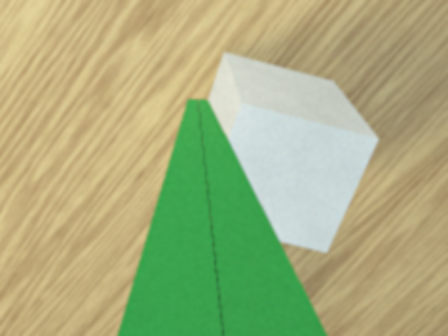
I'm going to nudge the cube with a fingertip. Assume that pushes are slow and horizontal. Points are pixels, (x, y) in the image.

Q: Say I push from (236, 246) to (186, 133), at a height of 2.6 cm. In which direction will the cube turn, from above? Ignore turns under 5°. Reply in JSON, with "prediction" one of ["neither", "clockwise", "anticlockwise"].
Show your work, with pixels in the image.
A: In the image, it goes mostly up.
The center of mass is at (271, 145). Projected to the push's height, it's at (273, 149).
The push's line passes left of the center of mass.
Pushing up, left of the center of mass, turns it clockwise.
Answer: {"prediction": "clockwise"}
